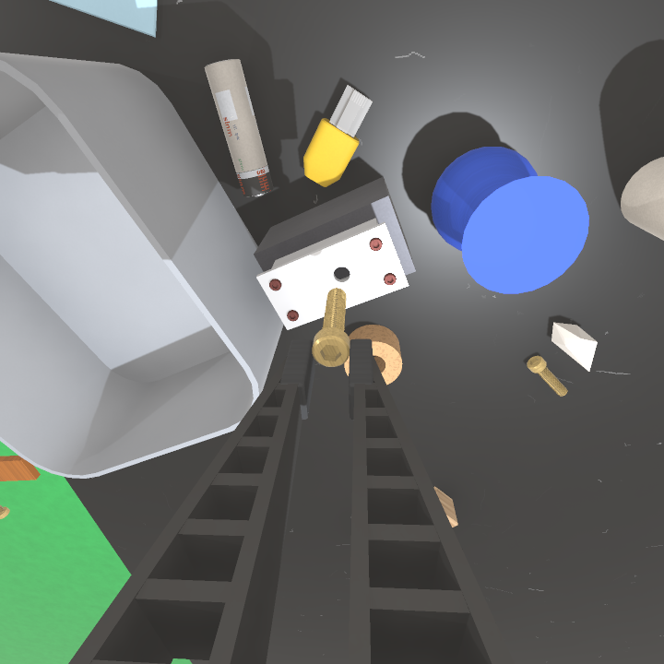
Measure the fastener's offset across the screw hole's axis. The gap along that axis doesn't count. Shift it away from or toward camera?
Away
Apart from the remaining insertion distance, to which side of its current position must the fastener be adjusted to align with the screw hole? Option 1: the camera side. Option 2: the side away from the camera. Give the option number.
2
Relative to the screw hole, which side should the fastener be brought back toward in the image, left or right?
Right
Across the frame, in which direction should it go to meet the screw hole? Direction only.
right
